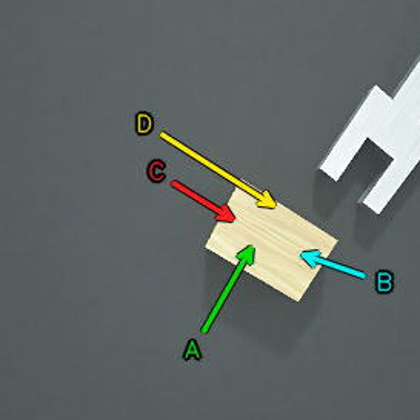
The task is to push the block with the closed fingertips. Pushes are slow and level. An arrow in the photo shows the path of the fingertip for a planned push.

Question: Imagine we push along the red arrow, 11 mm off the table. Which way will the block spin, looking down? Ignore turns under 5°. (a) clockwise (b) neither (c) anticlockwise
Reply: b
